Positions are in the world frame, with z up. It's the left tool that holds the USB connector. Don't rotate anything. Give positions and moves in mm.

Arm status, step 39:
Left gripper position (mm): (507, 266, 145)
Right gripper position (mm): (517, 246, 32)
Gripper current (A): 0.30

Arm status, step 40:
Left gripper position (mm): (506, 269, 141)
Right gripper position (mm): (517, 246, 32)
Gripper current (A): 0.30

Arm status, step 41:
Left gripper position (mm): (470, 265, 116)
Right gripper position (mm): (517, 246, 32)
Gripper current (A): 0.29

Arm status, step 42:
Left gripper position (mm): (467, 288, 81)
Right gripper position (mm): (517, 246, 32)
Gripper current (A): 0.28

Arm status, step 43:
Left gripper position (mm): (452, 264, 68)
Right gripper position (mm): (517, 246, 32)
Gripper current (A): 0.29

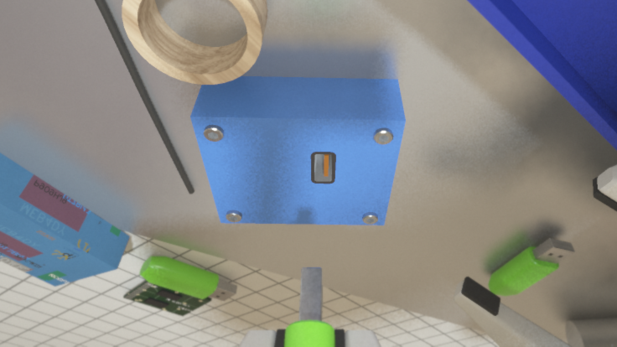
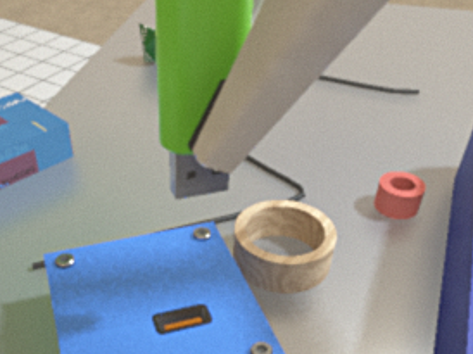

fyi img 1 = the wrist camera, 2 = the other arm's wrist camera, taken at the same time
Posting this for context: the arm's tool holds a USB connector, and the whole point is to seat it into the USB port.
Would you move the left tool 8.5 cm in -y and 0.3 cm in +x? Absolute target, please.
(455, 179, 68)
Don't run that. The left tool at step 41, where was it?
(470, 265, 116)
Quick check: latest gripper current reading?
0.29 A
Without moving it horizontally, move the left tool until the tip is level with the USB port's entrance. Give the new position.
(452, 264, 31)
